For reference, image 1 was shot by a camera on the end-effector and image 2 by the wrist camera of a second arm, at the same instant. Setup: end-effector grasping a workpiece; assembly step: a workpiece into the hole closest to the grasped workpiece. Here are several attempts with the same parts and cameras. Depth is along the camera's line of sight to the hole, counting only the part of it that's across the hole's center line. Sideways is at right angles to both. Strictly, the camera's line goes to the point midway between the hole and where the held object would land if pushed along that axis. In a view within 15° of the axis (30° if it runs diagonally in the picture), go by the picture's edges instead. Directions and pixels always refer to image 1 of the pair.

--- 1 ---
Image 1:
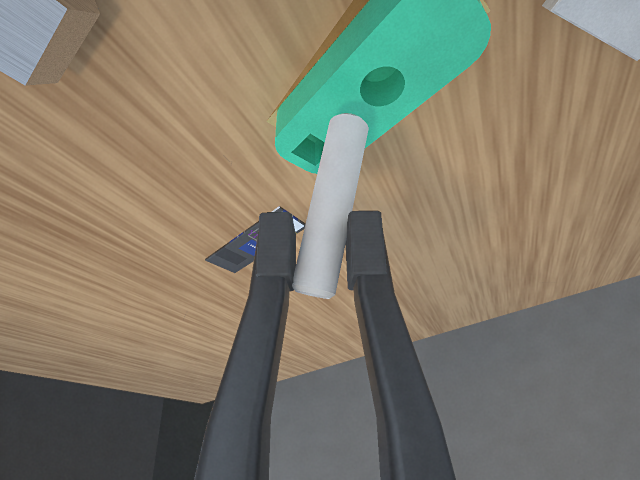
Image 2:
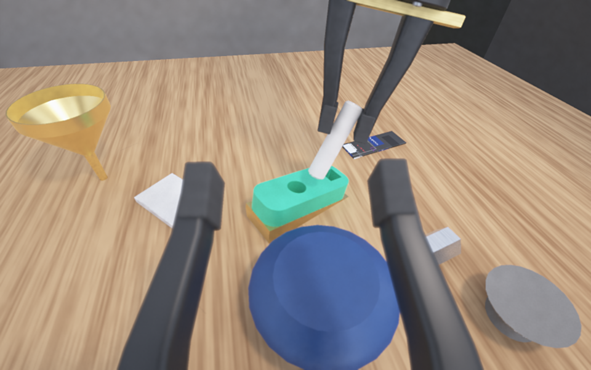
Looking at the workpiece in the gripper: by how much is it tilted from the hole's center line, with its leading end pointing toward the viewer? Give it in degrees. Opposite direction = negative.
12
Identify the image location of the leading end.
[349, 123]
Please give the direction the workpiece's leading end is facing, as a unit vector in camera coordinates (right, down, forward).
[0.21, -0.95, 0.24]

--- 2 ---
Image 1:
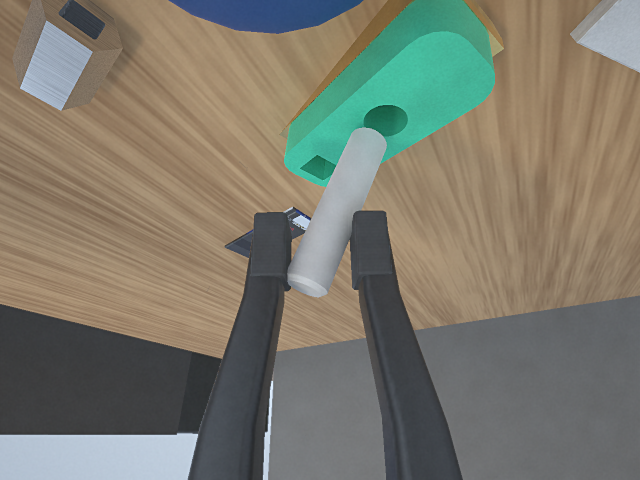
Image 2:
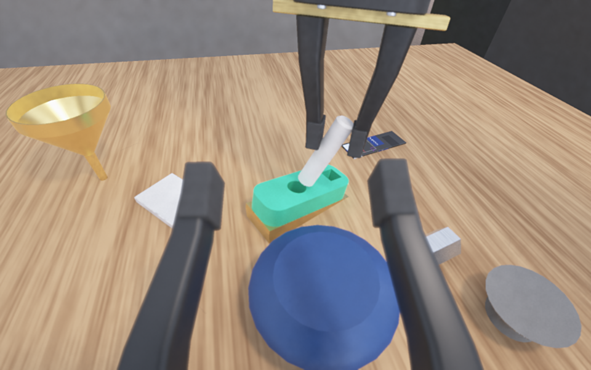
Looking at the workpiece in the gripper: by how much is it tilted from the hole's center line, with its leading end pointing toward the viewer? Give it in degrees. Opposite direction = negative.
-4
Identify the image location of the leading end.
[369, 139]
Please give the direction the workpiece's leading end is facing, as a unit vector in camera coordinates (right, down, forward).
[0.38, -0.84, 0.38]

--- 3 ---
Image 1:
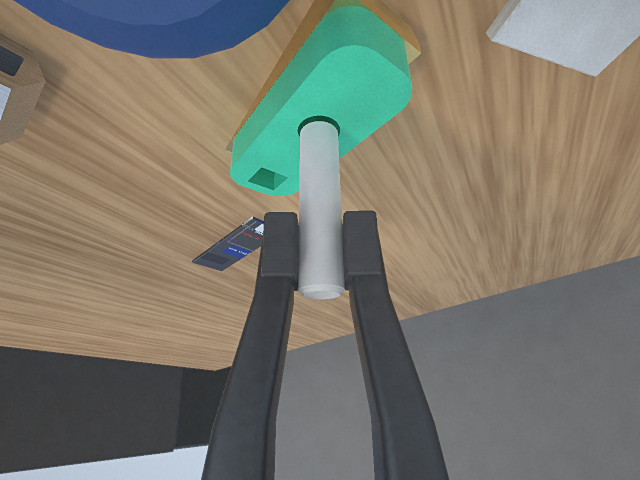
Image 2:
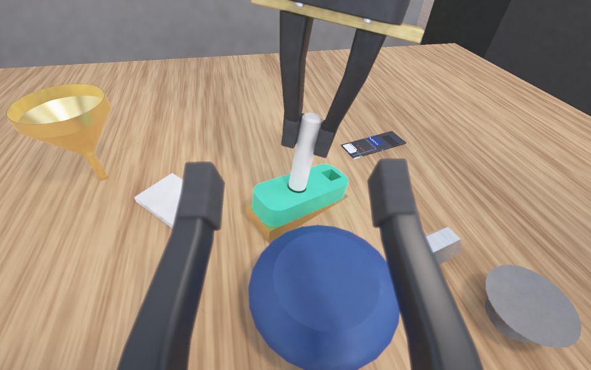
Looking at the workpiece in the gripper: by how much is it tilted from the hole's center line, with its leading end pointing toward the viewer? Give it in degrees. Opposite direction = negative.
0
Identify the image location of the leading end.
[318, 131]
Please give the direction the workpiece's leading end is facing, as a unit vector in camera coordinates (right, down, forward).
[-0.01, -0.92, 0.39]

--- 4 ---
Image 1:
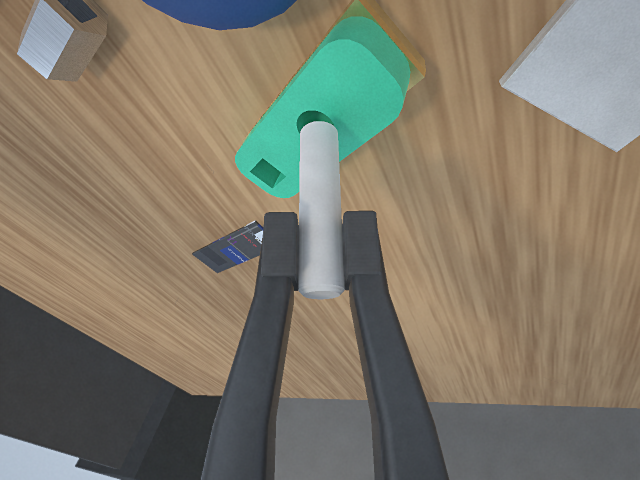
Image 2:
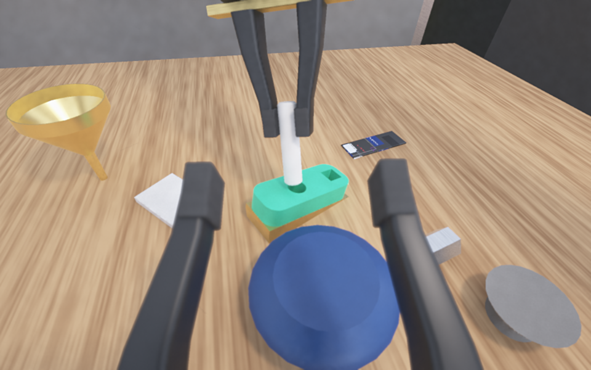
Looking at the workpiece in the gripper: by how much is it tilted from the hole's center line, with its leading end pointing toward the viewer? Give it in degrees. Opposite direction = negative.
5
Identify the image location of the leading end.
[318, 131]
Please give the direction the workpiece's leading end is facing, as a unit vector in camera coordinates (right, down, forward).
[-0.01, -0.92, 0.39]
